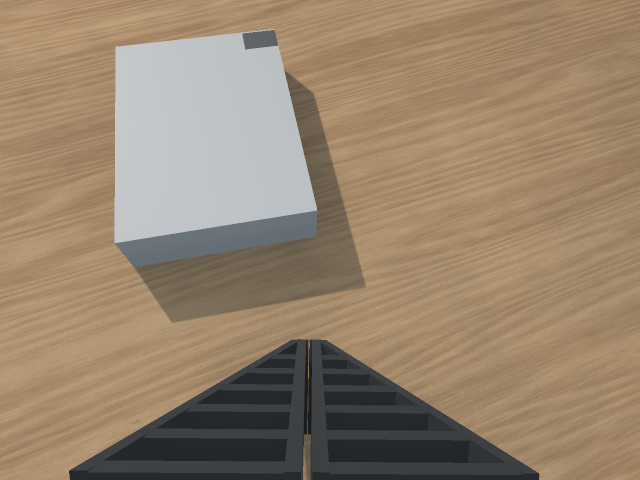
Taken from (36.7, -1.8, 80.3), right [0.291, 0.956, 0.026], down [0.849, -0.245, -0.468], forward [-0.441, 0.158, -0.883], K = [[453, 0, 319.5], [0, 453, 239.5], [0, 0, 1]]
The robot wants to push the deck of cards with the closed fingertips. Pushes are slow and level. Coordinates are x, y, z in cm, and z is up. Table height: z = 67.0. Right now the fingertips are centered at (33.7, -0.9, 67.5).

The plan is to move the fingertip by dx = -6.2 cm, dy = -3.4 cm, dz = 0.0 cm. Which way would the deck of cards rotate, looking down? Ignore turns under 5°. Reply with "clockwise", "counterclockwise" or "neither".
clockwise

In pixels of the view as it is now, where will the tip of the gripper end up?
(158, 203)
